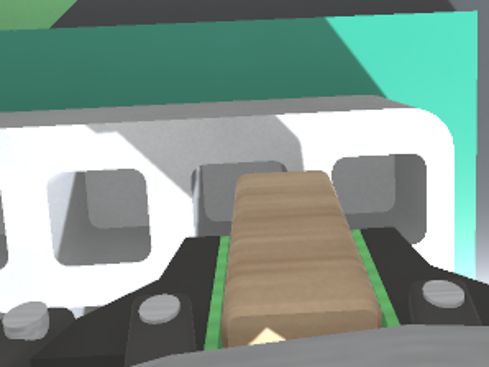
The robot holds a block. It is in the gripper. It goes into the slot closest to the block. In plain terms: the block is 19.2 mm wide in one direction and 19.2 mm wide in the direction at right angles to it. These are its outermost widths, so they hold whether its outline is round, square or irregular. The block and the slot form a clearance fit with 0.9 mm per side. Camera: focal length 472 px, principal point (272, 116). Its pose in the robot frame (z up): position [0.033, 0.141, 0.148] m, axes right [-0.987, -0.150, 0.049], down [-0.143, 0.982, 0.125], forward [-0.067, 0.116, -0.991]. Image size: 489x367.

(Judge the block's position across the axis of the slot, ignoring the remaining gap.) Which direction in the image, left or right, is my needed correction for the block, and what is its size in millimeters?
Left, 9.0 mm

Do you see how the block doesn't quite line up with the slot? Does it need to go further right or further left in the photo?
It needs to go further left.

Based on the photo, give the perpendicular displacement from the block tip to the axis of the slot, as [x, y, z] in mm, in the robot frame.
[8.8, 1.8, 0.0]

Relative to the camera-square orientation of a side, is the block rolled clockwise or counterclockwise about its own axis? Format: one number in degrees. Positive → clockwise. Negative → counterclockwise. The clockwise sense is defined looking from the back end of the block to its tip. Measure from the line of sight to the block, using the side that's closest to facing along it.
4

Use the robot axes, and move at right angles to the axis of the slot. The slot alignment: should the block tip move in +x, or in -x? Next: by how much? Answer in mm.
8.8 mm +x

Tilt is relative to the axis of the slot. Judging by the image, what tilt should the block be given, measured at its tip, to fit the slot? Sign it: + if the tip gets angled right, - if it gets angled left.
-2°

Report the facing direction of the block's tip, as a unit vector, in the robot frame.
[0.00, -0.13, -0.99]

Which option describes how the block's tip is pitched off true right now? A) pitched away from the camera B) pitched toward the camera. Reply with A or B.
B

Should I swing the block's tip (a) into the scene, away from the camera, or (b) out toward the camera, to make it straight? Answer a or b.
a
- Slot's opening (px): (241, 209)
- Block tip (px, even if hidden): (284, 213)
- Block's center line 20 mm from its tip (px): (290, 267)
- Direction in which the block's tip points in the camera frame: [-0.03, -0.25, 0.97]
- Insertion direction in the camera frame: [-0.05, -0.13, 0.99]
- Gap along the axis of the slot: 4.3 mm
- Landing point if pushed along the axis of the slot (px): (282, 206)
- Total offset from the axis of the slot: 9.0 mm
